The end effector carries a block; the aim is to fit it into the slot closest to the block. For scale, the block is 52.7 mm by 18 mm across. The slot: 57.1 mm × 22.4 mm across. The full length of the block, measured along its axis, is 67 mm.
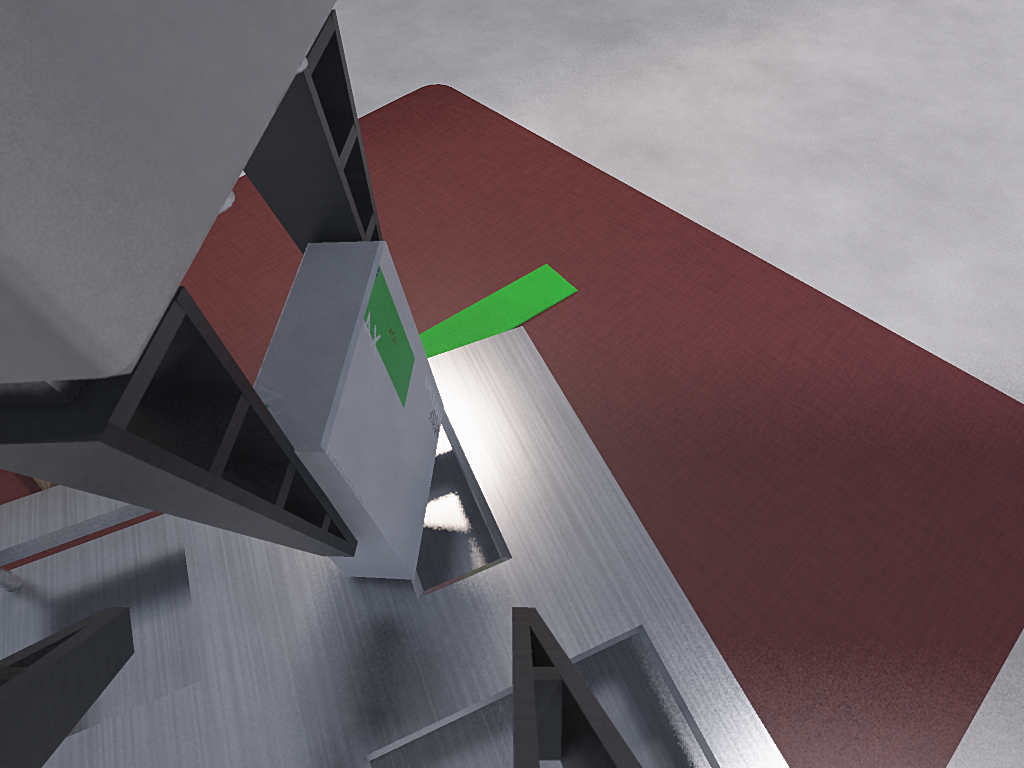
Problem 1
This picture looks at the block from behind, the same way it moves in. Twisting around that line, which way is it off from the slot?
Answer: Clockwise.

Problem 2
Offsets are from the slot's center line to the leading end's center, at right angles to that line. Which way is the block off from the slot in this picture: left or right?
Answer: left

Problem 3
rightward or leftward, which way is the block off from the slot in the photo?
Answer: leftward

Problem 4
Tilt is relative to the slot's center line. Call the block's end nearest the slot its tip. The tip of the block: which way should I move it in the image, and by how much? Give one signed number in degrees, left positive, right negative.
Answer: 5.3°

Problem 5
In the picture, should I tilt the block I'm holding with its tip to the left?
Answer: Yes

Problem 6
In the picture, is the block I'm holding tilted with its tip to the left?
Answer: No
